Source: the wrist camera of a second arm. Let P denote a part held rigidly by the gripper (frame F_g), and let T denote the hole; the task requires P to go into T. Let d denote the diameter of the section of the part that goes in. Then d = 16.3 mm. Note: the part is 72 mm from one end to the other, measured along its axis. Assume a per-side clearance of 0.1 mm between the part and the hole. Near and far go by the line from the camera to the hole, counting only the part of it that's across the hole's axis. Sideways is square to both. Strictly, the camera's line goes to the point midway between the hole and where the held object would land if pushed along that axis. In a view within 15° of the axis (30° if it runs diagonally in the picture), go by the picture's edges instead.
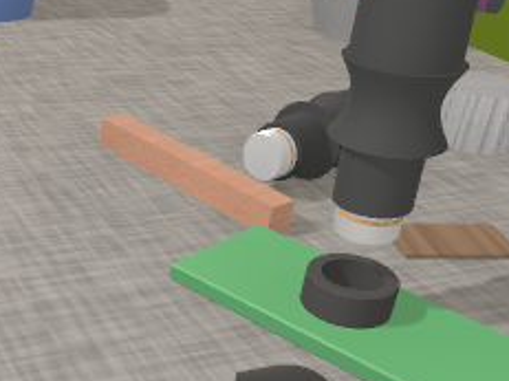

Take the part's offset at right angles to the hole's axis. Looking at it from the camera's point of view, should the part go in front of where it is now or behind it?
front
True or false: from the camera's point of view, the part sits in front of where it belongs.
False
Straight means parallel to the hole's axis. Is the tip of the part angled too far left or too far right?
Too far right
